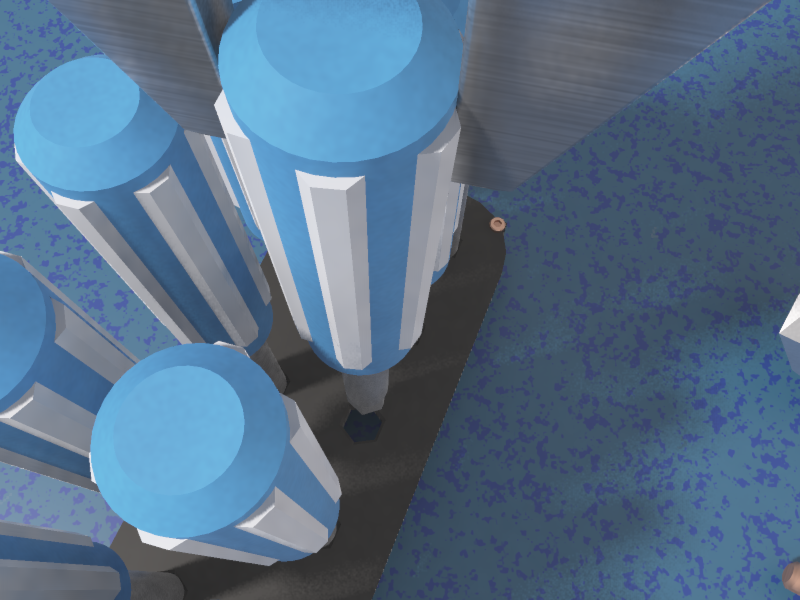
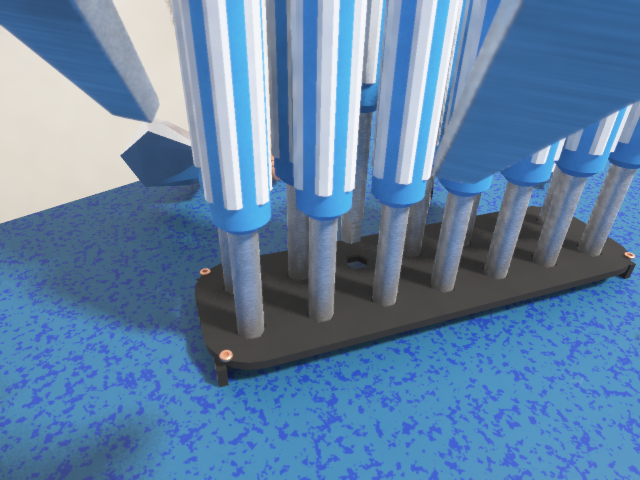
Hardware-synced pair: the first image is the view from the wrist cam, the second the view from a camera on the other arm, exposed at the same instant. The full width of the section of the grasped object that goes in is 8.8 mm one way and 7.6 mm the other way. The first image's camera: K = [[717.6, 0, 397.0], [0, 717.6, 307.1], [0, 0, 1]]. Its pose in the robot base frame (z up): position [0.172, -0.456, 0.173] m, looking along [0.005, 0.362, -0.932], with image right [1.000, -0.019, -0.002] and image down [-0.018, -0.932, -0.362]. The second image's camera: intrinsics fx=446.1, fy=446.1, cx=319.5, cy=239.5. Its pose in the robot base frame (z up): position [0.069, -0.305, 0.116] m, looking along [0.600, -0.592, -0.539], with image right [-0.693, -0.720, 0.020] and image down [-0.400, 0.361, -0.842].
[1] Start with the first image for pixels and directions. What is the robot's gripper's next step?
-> Swing the grasped object's tail end 2.4 deg toward the top of the picture, pivoting on its leading end. Twist it 10.1 deg clockwise, as seen from its tail end. Move the grasped object 1.6 mm to the left and 3.5 mm toward the bottom of the picture. Then push it straight in.
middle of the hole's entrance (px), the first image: (362, 422)
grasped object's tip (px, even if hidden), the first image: (367, 395)
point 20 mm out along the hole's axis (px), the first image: (357, 401)
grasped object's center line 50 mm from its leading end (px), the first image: (362, 326)
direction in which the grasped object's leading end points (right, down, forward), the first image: [-0.02, 0.32, 0.95]
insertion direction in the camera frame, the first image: [0.00, 0.36, 0.93]
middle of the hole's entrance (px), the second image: (357, 261)
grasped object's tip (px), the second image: (350, 239)
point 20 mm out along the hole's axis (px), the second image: (360, 218)
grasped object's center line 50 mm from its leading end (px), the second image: (359, 110)
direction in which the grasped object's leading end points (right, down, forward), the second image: [-0.03, 0.87, 0.50]
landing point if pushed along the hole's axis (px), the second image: (348, 262)
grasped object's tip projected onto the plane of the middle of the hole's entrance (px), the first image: (369, 407)
